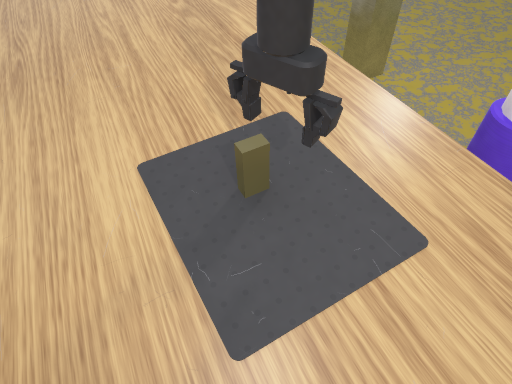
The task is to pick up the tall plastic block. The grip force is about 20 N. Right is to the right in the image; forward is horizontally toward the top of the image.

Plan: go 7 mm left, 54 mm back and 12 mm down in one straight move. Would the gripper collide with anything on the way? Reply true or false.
true
